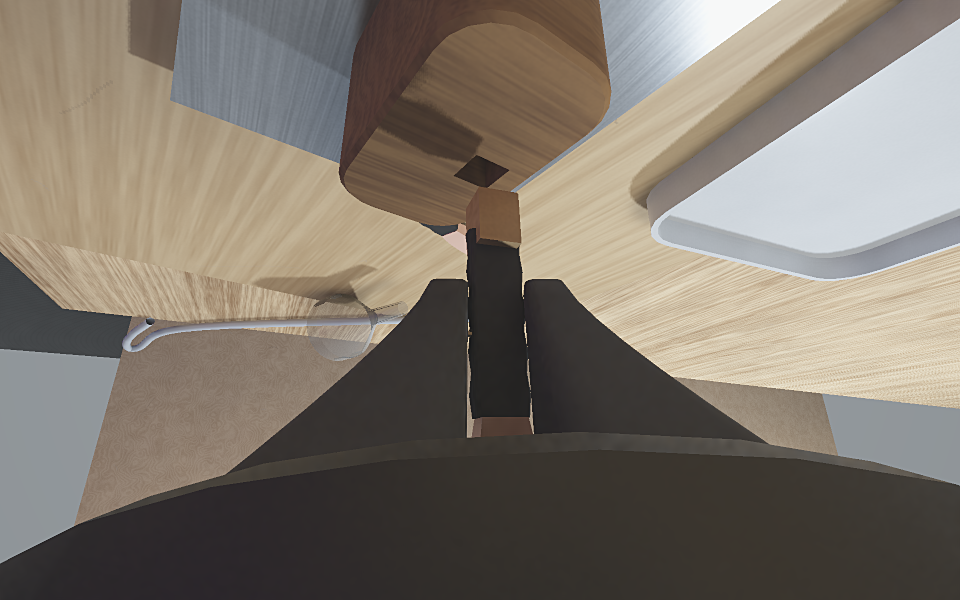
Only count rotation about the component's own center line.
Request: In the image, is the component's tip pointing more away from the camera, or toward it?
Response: away

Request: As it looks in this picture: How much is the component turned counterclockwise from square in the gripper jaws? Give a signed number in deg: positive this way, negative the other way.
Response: -18.0
